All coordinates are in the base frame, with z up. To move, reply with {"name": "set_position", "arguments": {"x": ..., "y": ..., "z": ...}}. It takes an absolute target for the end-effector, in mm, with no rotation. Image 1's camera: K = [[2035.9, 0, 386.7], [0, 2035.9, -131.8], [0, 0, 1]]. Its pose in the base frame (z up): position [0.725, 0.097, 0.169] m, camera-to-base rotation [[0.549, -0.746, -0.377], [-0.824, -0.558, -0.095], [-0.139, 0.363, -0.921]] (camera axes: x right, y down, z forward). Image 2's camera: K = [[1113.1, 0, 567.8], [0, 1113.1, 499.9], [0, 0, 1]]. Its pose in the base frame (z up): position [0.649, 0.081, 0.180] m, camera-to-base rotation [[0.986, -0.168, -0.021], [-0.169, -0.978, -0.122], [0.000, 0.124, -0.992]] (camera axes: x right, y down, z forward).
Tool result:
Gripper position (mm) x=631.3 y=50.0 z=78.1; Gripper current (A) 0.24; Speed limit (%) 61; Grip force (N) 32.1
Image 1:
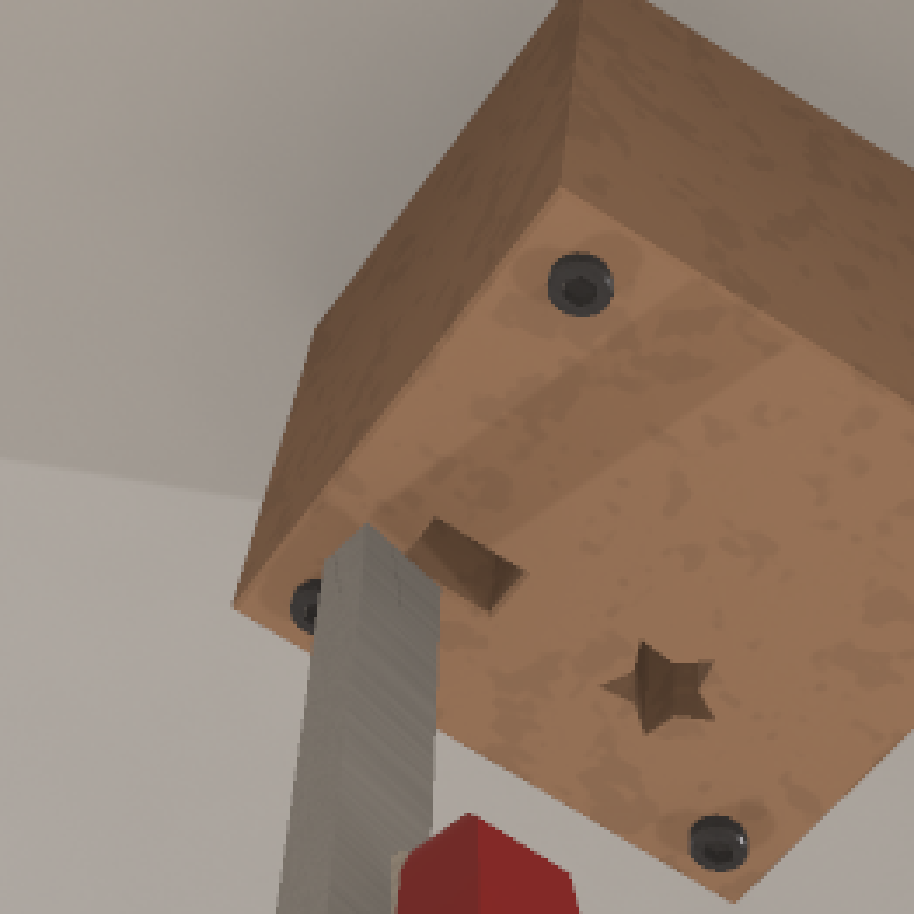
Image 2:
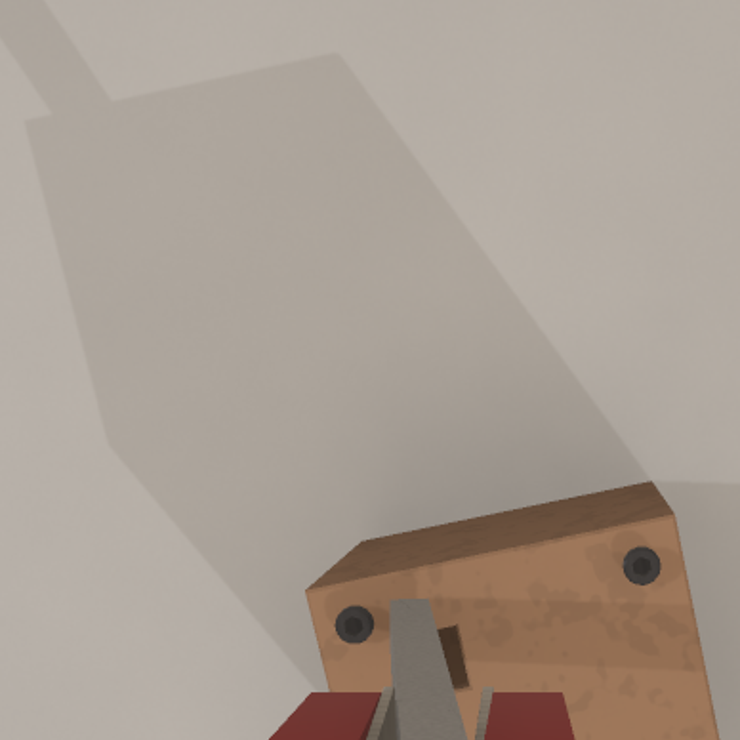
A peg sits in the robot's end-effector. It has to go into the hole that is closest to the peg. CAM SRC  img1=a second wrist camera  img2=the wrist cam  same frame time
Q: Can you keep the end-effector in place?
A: {"name": "set_position", "arguments": {"x": 631.3, "y": 50.0, "z": 78.1}}
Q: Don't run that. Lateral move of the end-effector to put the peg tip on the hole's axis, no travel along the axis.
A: {"name": "set_position", "arguments": {"x": 634.5, "y": 44.9, "z": 78.1}}
